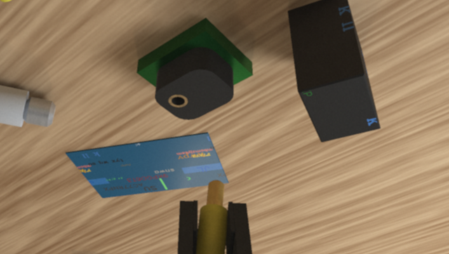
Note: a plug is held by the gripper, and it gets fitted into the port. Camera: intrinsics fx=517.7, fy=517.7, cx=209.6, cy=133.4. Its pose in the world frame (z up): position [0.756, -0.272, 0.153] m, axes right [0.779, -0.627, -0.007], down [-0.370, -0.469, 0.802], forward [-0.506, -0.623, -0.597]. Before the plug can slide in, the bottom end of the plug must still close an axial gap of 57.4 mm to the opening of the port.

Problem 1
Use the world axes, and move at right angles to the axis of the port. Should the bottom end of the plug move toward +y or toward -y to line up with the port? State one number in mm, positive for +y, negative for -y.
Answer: -8
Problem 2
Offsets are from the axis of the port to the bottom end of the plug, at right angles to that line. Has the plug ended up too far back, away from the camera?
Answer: No
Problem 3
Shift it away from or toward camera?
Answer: Away
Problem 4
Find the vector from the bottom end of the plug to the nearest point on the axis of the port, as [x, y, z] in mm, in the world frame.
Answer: [-28.5, -8.4, 0.0]
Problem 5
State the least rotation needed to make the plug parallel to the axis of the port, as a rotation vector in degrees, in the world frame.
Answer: [4, 3, 0]
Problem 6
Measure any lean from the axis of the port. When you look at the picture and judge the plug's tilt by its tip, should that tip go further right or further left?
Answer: The tip should go further left.
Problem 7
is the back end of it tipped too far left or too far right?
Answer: left
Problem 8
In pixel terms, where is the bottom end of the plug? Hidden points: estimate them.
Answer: (216, 183)
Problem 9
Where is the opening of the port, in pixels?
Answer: (178, 101)
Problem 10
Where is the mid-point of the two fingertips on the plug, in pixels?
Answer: (211, 216)
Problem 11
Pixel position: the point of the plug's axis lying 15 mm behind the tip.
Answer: (213, 222)
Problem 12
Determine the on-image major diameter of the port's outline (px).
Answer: 14
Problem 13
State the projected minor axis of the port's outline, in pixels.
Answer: 9
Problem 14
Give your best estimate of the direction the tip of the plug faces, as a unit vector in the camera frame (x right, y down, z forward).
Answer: [0.08, -0.79, 0.61]
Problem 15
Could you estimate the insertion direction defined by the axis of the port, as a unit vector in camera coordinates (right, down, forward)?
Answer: [0.01, -0.80, 0.60]
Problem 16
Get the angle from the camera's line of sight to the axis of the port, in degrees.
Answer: 50
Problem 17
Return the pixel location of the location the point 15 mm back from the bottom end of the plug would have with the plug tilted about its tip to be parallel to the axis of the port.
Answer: (216, 222)
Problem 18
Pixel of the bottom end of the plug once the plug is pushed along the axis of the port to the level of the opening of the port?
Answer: (216, 62)
